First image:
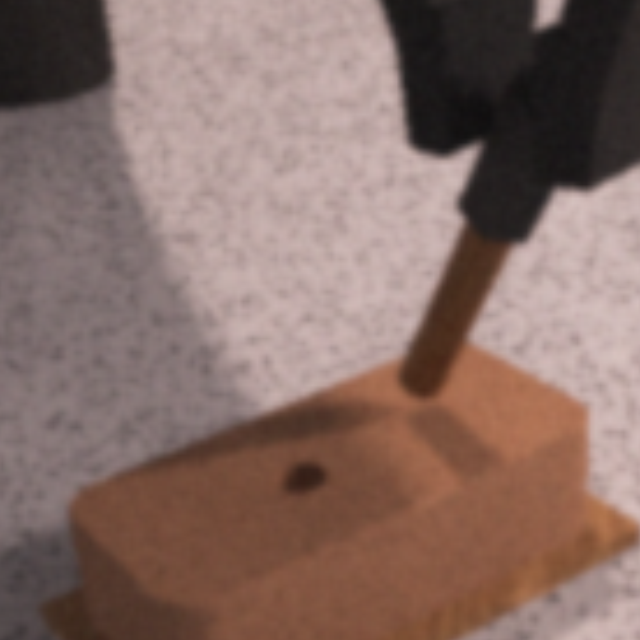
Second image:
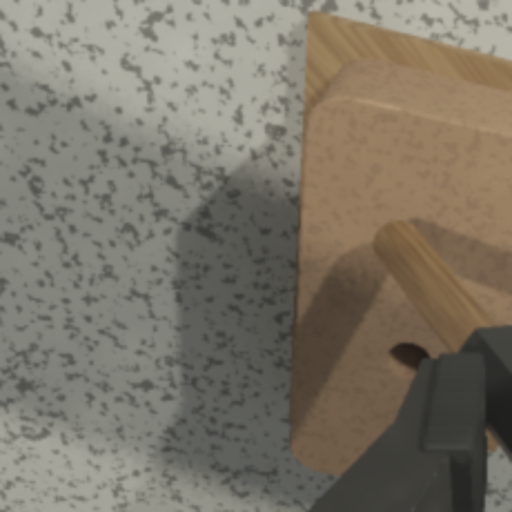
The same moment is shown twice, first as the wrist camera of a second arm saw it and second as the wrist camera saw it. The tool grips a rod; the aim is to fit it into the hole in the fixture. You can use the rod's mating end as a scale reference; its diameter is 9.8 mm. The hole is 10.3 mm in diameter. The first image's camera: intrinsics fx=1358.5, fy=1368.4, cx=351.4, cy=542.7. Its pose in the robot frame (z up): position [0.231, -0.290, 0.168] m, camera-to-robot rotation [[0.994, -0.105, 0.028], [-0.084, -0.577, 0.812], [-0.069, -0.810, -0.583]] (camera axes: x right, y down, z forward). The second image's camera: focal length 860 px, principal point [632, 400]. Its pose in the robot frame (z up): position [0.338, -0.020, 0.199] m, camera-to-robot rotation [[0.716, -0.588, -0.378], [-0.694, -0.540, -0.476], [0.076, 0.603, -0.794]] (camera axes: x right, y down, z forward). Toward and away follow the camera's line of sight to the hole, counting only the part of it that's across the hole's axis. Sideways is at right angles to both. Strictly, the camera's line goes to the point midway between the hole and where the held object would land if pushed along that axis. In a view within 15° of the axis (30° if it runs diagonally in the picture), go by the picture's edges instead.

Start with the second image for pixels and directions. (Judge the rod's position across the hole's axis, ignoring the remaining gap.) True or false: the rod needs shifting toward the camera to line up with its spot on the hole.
False

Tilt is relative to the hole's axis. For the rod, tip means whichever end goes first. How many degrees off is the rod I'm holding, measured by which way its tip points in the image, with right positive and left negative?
-27.2°

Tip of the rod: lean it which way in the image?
Right

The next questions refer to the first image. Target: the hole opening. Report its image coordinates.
[300, 477]

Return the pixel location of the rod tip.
[420, 380]

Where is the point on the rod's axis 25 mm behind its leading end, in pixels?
[460, 294]

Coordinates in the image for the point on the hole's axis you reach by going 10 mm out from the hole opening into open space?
[295, 431]

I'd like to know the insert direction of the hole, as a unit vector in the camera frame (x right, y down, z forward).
[0.07, 0.81, 0.58]

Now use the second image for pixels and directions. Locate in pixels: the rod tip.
[396, 242]

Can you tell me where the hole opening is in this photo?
[409, 360]

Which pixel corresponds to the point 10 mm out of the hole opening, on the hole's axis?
[403, 386]

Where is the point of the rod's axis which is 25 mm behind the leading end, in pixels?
[444, 302]

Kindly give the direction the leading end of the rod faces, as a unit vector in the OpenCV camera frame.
[-0.53, -0.56, 0.63]

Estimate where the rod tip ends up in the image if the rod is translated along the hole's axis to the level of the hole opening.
[400, 229]

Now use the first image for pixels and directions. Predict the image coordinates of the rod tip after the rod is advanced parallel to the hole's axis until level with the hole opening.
[421, 406]

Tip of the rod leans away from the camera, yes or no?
Yes

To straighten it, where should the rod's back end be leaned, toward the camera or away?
It should be leaned away from the camera.
